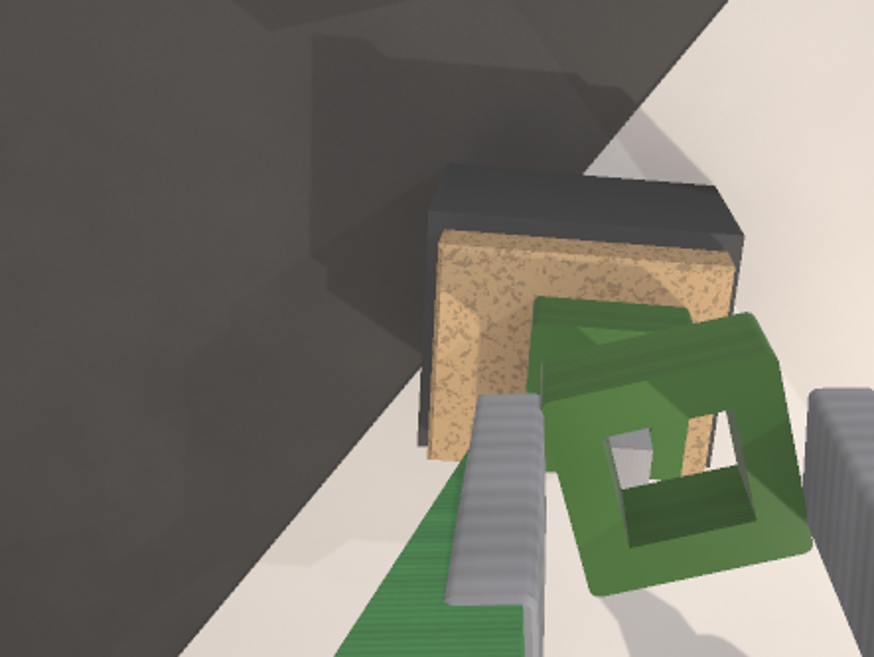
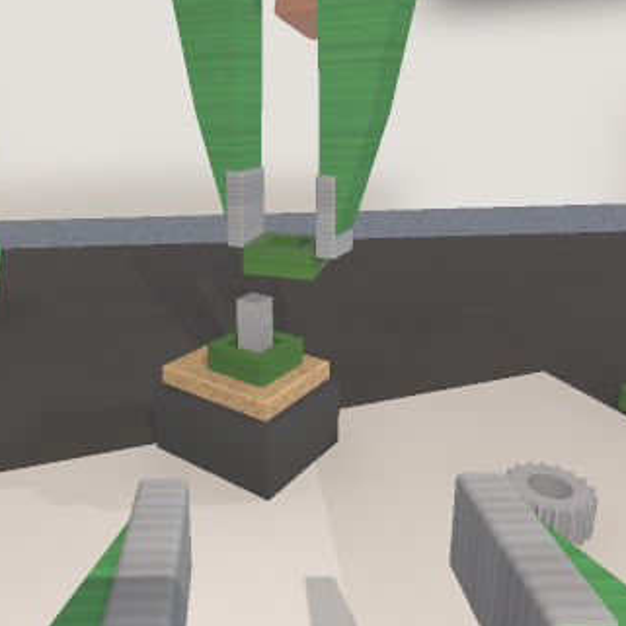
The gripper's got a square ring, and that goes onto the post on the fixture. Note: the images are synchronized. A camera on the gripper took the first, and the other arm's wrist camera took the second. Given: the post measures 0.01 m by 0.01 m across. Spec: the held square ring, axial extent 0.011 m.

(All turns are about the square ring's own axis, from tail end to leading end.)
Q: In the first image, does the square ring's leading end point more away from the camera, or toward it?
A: away

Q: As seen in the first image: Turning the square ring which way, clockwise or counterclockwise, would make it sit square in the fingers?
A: clockwise
